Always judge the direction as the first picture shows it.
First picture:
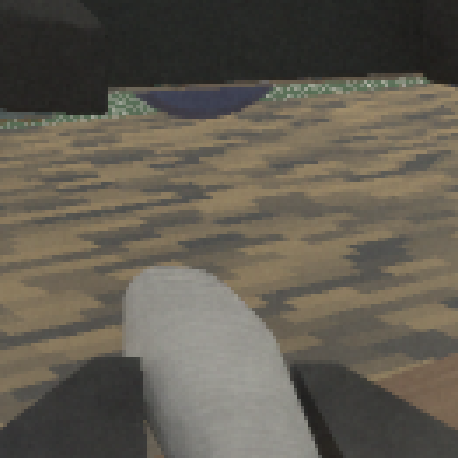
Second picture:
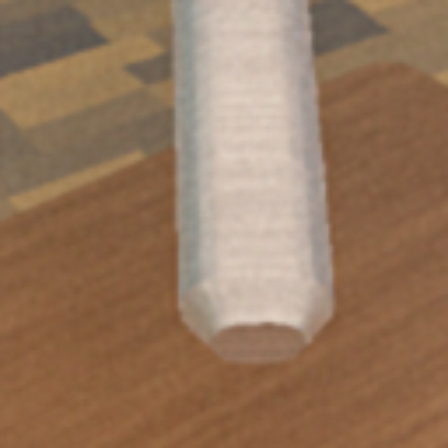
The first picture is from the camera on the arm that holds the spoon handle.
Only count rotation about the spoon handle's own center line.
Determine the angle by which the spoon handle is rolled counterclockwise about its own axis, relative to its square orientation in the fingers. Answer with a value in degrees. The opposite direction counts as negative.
-5
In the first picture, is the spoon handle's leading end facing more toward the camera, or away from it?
Away
